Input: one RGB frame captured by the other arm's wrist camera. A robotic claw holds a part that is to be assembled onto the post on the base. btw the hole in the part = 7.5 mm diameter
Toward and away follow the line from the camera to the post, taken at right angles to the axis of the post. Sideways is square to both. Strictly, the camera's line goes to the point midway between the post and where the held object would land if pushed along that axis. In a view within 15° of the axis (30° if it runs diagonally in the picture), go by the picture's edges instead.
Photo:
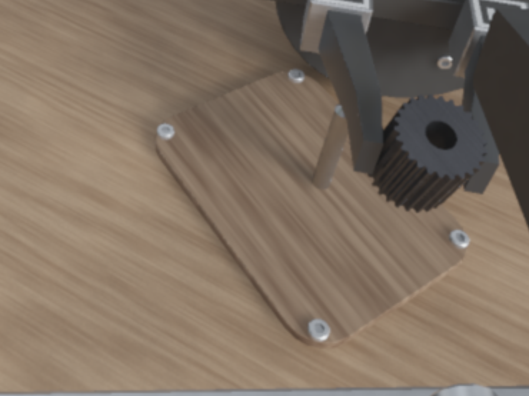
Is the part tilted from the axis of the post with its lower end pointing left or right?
left

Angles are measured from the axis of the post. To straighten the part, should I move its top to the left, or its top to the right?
Top to the left

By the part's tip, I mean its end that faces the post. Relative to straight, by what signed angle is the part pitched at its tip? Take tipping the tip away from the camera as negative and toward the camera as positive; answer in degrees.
-9°

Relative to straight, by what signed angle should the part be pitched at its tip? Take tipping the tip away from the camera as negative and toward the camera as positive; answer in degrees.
+9°

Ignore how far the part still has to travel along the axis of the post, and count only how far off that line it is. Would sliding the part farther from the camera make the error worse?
No

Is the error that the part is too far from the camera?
No

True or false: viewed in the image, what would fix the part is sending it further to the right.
False

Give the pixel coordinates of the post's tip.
(346, 107)

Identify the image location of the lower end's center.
(408, 171)

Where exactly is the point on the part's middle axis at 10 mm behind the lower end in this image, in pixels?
(425, 152)

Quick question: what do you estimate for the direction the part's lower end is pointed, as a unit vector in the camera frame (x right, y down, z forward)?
[-0.15, 0.53, 0.83]

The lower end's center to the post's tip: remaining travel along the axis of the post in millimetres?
2.7 mm

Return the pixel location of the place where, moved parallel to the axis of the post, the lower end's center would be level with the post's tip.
(405, 178)

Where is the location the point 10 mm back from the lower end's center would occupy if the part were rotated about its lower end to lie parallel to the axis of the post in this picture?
(421, 145)
